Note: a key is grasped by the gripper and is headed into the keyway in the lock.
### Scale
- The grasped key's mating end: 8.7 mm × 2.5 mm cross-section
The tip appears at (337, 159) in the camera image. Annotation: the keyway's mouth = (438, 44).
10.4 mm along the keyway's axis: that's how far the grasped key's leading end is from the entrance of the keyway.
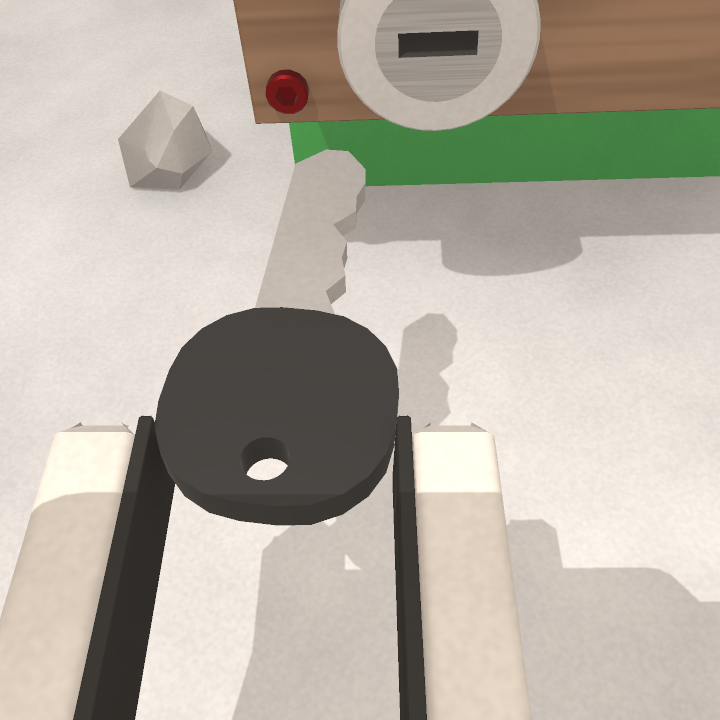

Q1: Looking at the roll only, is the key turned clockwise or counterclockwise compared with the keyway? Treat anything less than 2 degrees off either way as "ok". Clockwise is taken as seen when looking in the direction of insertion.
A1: Clockwise
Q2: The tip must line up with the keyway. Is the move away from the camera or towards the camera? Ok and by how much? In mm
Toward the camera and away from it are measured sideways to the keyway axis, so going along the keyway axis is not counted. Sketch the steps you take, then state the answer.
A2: Tip at (337, 159), keyway at (438, 44)
Gap along the axis ≈ 10.4 mm
Pushed straight in, it lands at (341, 109)
Its miss has a component of 64.9 px away from the camera
Scale that way ≈ 7.72 px/mm
Offset = 64.9 / 7.72 = 8.4 mm
So: Towards, 8.4 mm
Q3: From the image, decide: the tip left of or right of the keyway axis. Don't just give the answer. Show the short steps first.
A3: Tip at (337, 159), keyway at (438, 44)
Gap along the axis ≈ 10.4 mm
Pushed straight in, it lands at (341, 109)
Its miss has a component of 96.0 px left
Scale that way ≈ 8.3 px/mm
Offset = 96.0 / 8.3 = 11.6 mm
So: Left
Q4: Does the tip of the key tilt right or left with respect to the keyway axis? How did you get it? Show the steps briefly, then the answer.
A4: Tip at (337, 159)
30 mm back along its center line: (291, 361)
If it were straight, that would be at (322, 355)
The difference has a component of 31.8 px left
At about 10.94 px/mm, that's 31.8 / 10.94 = 2.9 mm
Its back end leans asin(2.9 / 30) = 6° that way, so its tip points right
So: Right
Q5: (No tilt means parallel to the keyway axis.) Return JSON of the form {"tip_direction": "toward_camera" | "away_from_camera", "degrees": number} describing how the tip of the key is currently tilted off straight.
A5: {"tip_direction": "toward_camera", "degrees": 2}
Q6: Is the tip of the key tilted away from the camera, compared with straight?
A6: No
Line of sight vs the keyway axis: 27 degrees
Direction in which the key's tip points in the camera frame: [0.13, -0.78, 0.61]
